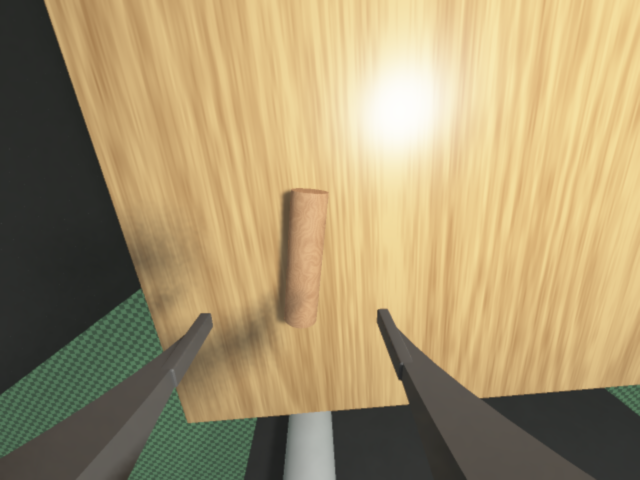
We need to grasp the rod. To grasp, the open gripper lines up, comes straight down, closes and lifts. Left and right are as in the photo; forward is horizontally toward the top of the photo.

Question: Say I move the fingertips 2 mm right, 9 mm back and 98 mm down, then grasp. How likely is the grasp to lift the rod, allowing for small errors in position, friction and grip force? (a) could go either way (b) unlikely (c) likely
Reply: b

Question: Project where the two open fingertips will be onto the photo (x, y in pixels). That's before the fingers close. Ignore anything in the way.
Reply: [259, 259] and [351, 257]

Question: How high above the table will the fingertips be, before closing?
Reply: 31 mm
